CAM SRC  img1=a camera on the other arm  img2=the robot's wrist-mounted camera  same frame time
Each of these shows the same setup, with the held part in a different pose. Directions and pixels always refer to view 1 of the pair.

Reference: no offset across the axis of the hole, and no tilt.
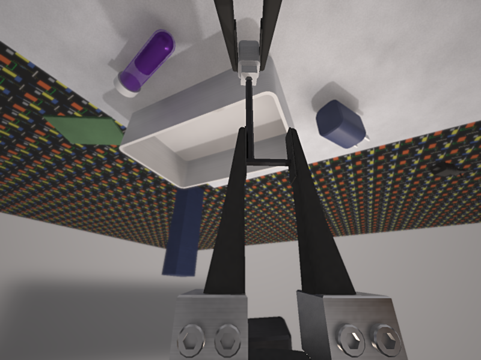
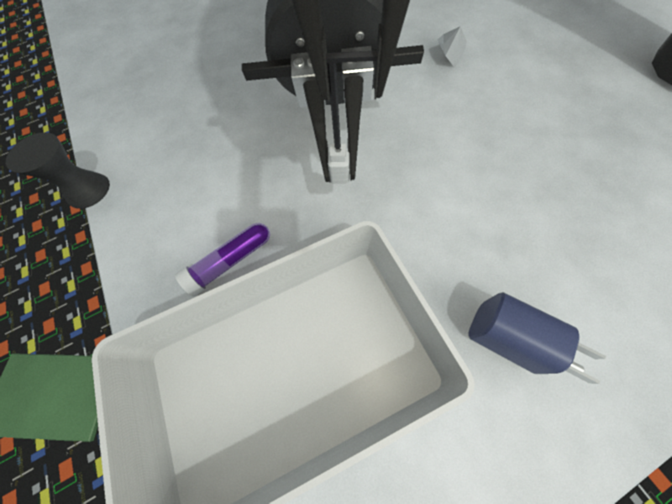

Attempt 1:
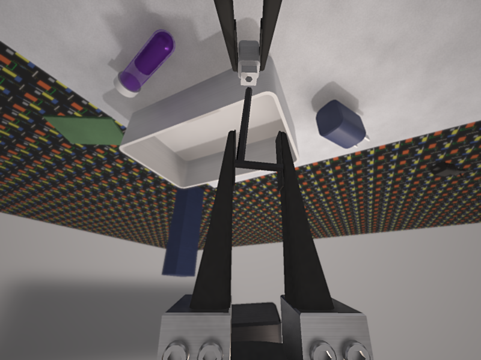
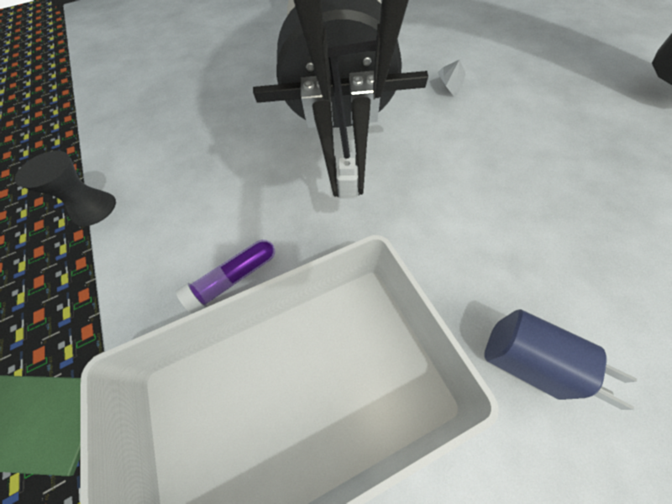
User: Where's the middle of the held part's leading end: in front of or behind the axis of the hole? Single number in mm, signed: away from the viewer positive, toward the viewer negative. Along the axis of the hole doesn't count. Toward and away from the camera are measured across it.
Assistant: 1
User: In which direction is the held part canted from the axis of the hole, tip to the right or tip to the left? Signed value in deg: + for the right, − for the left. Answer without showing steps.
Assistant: 5
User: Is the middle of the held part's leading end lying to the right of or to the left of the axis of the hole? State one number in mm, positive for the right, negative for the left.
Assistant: 0

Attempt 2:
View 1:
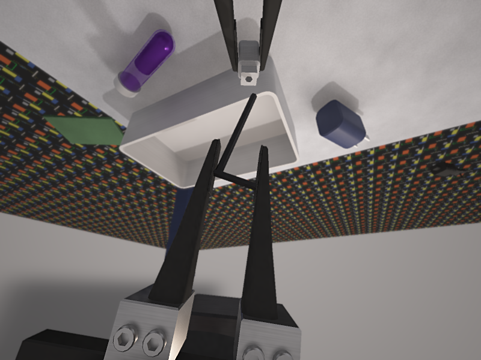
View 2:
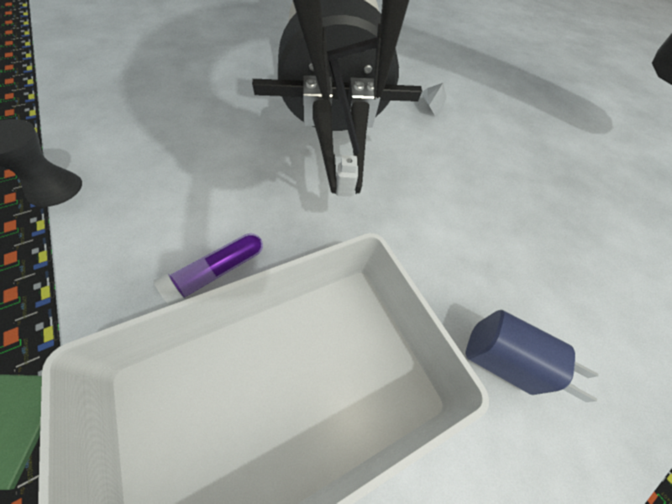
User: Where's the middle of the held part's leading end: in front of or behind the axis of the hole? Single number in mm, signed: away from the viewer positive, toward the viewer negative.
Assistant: 3
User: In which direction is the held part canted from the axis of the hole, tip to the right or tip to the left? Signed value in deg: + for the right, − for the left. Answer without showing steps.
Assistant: 20
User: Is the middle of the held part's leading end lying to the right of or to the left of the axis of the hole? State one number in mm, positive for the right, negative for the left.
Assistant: 2
